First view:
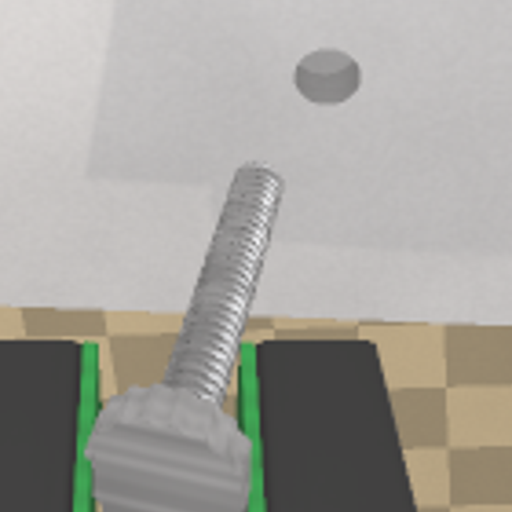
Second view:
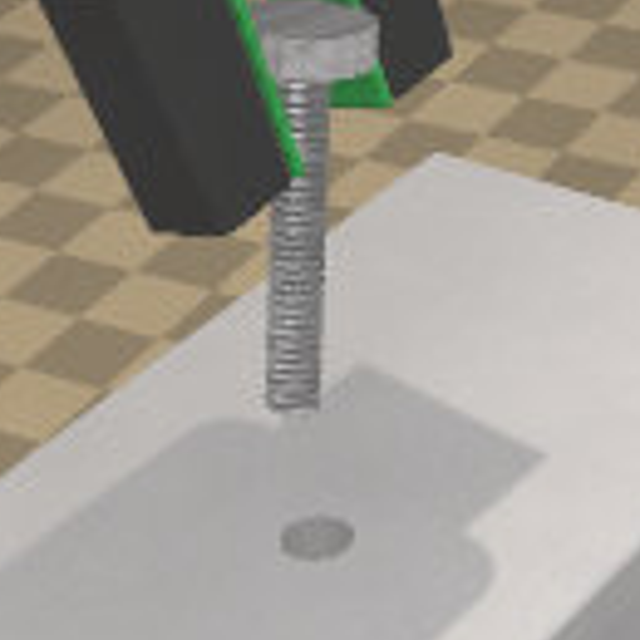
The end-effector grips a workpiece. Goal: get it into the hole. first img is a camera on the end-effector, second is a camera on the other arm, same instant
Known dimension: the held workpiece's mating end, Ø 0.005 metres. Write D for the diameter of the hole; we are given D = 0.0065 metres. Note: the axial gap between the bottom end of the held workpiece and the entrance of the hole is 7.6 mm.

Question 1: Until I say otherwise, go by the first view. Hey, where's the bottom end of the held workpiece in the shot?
[259, 181]
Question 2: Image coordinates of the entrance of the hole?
[327, 77]
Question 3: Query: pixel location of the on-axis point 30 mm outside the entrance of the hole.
[350, 304]
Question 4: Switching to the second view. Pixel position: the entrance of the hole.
[316, 537]
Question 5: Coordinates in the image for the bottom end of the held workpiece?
[292, 405]
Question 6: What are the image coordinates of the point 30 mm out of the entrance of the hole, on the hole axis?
[278, 234]
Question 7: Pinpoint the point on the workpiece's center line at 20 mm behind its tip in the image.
[298, 186]
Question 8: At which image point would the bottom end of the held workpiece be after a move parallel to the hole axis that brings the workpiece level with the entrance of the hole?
[301, 476]
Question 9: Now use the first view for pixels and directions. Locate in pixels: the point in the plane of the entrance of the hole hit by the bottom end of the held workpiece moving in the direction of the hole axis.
[258, 132]
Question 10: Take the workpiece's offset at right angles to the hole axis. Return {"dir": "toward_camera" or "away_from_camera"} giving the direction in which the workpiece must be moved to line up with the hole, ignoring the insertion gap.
{"dir": "toward_camera"}
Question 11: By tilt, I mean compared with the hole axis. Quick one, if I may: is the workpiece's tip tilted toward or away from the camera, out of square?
Away
